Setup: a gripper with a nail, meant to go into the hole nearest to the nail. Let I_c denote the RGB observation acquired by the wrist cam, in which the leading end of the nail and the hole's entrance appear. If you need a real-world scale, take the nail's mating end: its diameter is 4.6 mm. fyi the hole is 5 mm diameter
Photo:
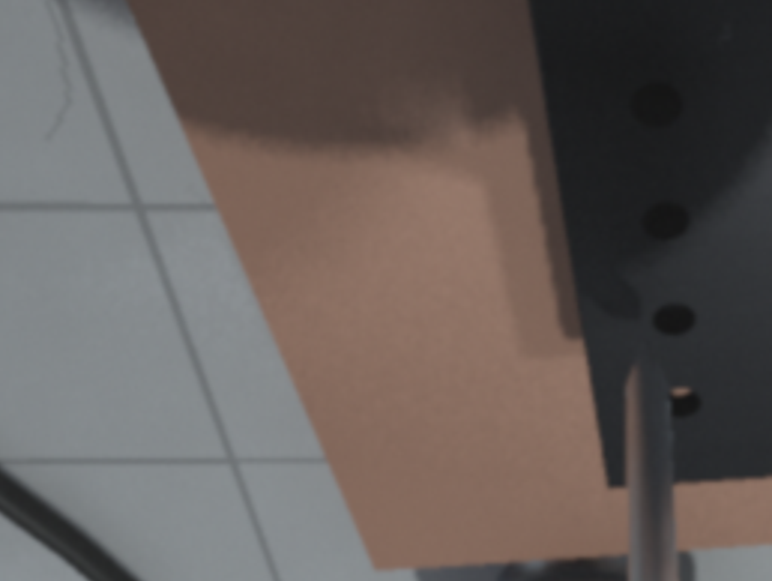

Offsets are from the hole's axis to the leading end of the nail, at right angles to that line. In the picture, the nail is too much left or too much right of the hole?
Too much left
